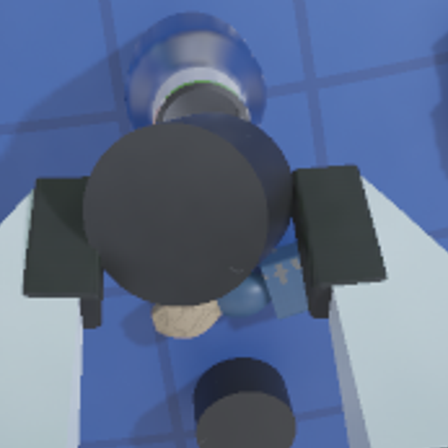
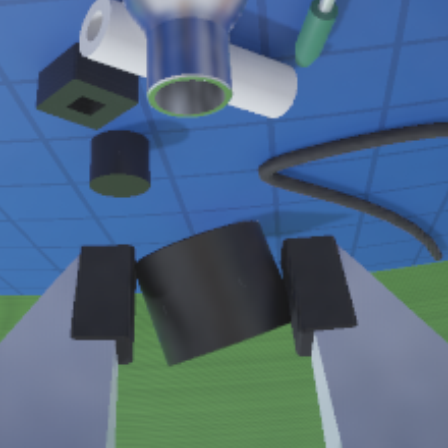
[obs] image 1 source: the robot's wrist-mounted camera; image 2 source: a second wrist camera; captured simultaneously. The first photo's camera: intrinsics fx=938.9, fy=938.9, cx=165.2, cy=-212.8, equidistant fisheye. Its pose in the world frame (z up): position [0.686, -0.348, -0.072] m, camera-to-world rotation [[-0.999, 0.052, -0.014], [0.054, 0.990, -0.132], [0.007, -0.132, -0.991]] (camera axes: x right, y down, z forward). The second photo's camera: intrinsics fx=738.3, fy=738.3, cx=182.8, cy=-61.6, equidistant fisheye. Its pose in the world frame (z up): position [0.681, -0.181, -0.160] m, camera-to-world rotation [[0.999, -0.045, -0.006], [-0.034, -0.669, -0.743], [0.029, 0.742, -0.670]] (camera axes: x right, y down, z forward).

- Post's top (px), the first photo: [202, 128]
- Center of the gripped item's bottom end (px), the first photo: [212, 193]
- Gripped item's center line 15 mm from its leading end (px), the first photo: [182, 211]
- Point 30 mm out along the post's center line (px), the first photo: [211, 175]
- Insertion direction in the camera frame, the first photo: [-0.01, 0.13, 0.99]
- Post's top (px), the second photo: [189, 97]
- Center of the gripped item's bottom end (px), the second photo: [196, 245]
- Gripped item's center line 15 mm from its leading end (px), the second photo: [225, 323]
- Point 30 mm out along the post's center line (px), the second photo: [195, 239]
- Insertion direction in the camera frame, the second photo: [-0.03, -0.74, 0.67]
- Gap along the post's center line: 32 mm
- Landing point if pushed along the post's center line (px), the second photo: [190, 92]
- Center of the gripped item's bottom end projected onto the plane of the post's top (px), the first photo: [202, 140]

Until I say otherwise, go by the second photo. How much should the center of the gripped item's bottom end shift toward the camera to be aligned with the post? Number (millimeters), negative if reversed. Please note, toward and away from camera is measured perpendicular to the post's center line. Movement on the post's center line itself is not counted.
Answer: -2

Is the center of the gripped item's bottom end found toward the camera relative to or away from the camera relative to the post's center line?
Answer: Toward

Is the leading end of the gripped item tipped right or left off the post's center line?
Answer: Left

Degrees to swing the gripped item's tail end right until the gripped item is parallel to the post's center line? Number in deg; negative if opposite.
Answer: -17

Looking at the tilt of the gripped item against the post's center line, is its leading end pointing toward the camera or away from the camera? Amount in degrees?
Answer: Toward, 9 degrees

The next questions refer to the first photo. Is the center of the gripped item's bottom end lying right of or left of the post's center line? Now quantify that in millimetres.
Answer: 0 mm

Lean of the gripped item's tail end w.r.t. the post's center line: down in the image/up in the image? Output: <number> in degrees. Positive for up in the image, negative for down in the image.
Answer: 8

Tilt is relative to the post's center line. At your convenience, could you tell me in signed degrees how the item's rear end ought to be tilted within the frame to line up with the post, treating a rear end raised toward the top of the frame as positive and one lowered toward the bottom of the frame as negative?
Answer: -8°
